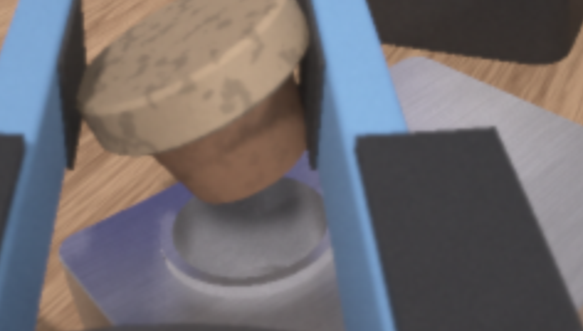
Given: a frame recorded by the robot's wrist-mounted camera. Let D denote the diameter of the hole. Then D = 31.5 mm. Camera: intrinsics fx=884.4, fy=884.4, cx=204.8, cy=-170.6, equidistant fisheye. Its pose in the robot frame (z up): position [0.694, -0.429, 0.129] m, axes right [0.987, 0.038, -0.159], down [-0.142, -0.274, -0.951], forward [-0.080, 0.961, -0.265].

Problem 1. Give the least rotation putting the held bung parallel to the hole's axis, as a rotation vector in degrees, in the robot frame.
[6, 20, 0]
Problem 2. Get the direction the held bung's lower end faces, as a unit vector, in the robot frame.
[0.34, -0.10, -0.94]
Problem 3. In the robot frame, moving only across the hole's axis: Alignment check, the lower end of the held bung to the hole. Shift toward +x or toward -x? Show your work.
Move to the right ≈ -2.3 mm, along [0.99, 0.10, 0.00]
Move further from the camera ≈ 0.6 mm, along [-0.10, 0.99, 0.00]
x: -2.3 × 0.99 + 0.6 × -0.1 = -2.3 mm
So: -x
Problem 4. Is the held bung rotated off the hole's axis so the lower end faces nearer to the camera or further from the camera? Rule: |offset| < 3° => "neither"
Nearer
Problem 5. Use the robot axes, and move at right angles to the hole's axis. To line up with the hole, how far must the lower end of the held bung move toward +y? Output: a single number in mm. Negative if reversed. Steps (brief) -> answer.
Move to the right ≈ -2.3 mm, along [0.99, 0.10, 0.00]
Move further from the camera ≈ 0.6 mm, along [-0.10, 0.99, 0.00]
y: -2.3 × 0.1 + 0.6 × 0.99 = 0.4 mm
So: 0.4
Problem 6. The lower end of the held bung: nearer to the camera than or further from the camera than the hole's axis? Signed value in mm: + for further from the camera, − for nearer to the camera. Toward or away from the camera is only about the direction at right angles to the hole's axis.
-0.6
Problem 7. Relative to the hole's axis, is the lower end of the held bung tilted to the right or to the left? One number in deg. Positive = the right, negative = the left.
19
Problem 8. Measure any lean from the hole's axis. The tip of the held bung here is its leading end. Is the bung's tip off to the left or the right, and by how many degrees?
The right, 19°
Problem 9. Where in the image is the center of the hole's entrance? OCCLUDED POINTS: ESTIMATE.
(249, 222)
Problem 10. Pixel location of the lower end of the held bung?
(250, 159)
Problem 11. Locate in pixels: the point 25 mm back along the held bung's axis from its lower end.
(186, 54)
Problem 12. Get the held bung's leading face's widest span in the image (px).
132 px
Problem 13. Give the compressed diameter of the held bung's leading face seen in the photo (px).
60 px
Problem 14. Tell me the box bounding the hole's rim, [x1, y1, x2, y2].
[172, 174, 328, 277]
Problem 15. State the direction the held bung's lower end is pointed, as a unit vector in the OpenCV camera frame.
[0.48, 0.87, 0.13]
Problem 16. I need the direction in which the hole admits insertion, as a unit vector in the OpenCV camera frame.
[0.16, 0.95, 0.26]
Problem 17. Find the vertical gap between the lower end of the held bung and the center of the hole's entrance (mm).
16.4 mm
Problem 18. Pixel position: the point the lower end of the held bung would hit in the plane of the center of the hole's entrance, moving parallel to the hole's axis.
(261, 222)
